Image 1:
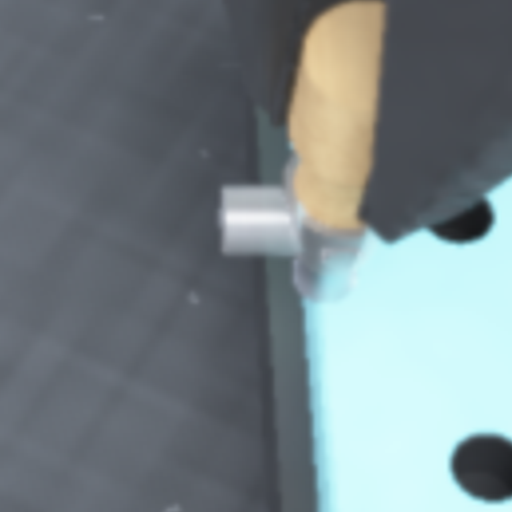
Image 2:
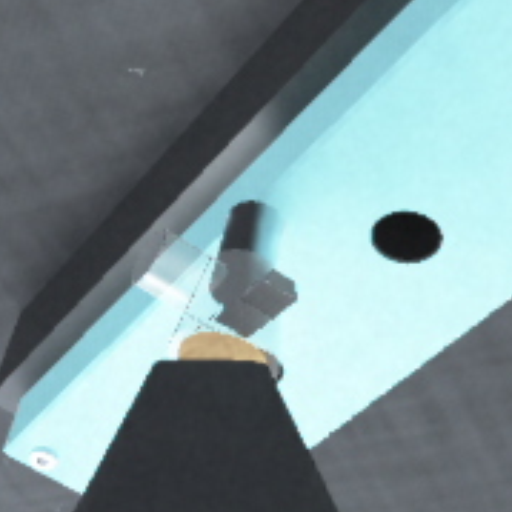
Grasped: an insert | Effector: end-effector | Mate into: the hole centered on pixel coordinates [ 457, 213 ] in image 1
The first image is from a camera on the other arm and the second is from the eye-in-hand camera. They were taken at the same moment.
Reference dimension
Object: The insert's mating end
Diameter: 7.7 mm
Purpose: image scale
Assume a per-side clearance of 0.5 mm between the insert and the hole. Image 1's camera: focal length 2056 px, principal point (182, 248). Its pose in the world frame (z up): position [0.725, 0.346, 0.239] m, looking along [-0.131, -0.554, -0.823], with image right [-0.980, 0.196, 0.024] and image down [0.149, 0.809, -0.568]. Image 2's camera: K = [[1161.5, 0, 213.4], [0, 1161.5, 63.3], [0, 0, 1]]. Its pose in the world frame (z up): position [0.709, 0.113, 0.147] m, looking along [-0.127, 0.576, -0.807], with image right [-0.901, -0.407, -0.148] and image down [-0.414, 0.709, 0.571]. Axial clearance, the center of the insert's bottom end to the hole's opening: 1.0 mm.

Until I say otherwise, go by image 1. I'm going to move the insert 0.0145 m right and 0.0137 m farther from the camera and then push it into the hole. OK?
No. Swing the insert's back end 6 deg farther from the camera, pivoting on its leading end. Then make that move, and push it straight in.
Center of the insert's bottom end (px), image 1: (324, 276)
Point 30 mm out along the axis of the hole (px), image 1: (493, 59)
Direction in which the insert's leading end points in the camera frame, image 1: [-0.03, 0.47, 0.88]
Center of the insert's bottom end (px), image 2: (256, 219)
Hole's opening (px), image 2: (406, 237)
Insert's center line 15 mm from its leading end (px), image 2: (234, 309)
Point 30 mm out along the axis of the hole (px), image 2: (402, 423)
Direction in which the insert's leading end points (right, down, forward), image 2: [0.21, -0.64, 0.74]
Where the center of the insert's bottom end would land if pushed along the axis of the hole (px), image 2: (257, 214)
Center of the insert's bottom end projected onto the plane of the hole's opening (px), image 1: (323, 281)

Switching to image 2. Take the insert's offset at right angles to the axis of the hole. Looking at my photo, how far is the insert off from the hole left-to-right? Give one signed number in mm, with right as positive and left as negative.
-19.9 mm

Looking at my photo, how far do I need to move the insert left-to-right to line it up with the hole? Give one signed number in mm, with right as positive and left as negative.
+19.9 mm
